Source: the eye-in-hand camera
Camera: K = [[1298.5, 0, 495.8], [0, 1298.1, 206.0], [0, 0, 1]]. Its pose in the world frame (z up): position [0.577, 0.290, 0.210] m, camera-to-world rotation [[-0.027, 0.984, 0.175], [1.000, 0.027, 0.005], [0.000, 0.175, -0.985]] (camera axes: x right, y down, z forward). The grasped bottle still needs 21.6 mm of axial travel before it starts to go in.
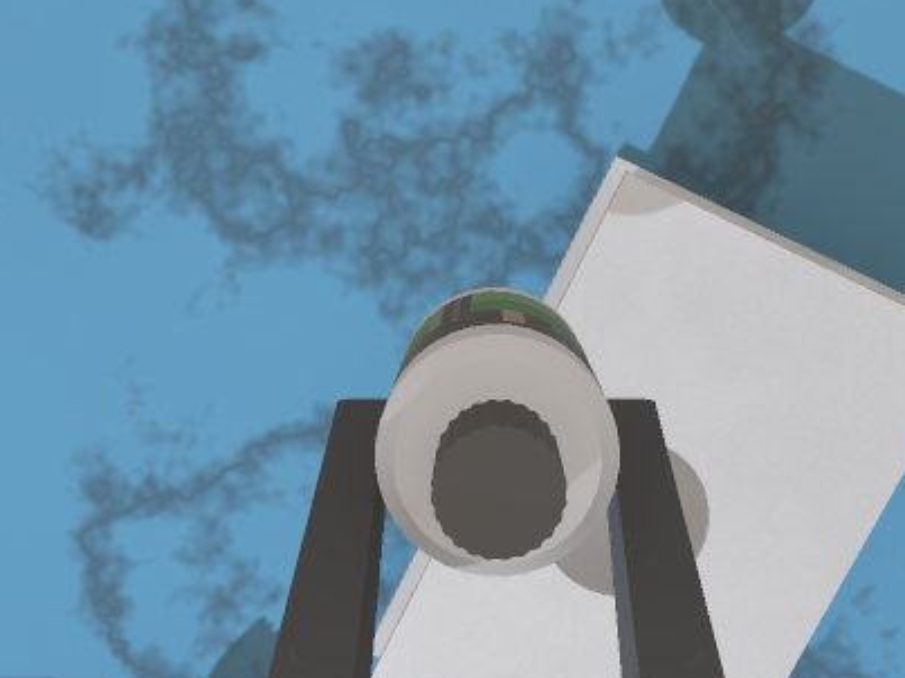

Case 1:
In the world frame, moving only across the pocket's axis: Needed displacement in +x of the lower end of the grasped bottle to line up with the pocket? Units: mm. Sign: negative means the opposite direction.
+29

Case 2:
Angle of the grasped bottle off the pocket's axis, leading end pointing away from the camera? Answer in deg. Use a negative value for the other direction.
+7.2

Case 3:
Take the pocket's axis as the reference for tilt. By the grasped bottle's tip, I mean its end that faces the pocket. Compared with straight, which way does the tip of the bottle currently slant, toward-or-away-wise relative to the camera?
Away from the camera

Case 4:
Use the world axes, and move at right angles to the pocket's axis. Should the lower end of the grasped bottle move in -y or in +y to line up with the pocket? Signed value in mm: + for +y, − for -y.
+21

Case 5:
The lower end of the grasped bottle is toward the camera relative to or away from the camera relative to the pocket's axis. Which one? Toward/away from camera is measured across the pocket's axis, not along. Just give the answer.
toward

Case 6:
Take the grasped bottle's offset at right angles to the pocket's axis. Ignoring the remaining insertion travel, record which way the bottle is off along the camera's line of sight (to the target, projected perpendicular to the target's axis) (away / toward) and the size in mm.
Toward, 32 mm

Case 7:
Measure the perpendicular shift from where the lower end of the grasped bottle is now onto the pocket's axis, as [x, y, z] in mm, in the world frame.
[29.3, 21.2, 0.0]

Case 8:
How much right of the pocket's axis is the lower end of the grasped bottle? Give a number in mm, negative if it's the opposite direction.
-16

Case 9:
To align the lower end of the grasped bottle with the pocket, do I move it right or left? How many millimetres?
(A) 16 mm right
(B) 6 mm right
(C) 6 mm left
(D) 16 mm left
A

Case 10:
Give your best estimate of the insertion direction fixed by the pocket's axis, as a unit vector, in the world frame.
[0.00, 0.00, -1.00]

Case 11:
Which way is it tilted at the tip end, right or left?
left

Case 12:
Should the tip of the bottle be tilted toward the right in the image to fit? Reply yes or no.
yes

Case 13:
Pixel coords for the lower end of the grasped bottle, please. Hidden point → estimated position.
(494, 376)

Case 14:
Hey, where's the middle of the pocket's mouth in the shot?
(625, 518)

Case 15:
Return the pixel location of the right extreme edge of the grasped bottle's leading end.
(569, 365)

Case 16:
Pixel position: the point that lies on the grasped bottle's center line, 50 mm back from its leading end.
(497, 467)

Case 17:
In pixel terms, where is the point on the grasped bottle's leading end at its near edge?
(483, 301)

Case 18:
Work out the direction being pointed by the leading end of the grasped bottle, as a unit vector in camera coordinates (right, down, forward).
[-0.01, -0.05, 1.00]

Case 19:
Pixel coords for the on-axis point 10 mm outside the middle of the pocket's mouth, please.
(631, 545)

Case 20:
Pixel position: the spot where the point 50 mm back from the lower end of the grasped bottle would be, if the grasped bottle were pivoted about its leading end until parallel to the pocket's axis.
(493, 531)

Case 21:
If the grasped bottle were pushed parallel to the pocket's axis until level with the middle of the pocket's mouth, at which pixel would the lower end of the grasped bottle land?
(494, 332)
